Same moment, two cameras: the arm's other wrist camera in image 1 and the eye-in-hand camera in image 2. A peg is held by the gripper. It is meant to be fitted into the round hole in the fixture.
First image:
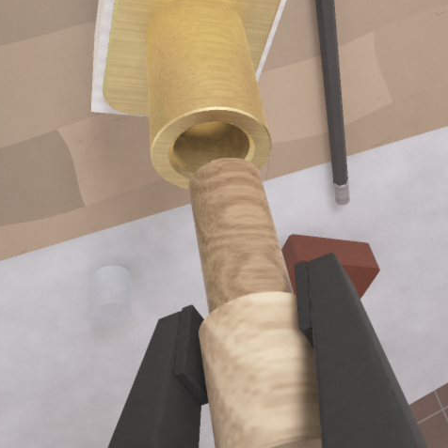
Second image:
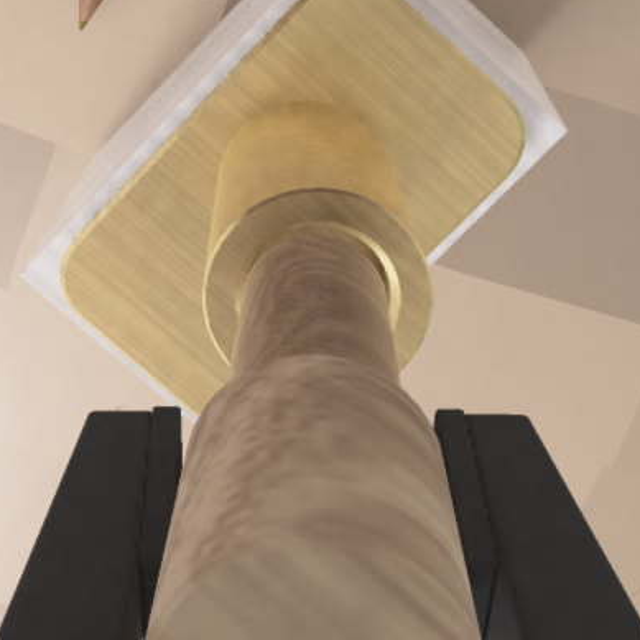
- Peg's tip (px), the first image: (223, 176)
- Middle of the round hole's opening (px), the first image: (211, 152)
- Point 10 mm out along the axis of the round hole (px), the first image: (216, 187)
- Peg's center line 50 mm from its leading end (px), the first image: (274, 408)
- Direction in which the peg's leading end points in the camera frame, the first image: [-0.19, -0.66, 0.72]
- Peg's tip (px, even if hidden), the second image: (314, 296)
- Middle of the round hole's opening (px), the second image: (317, 299)
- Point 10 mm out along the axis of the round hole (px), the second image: (322, 338)
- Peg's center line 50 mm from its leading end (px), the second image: (313, 601)
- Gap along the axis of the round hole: 5.4 mm
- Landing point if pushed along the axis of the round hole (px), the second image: (312, 277)
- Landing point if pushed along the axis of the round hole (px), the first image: (220, 158)

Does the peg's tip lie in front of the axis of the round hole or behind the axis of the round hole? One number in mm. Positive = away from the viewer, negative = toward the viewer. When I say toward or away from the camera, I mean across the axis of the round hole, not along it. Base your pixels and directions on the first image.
+2.3

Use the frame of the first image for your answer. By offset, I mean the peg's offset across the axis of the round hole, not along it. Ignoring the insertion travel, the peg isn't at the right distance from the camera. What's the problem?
It's too far from the camera.

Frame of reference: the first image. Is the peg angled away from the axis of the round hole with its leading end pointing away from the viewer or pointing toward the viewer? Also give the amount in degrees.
0°

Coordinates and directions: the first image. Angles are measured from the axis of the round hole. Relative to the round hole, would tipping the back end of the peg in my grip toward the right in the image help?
No

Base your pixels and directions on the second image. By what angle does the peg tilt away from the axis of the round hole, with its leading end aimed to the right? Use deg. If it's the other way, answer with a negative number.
+3

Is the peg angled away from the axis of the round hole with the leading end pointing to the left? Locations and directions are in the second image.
No
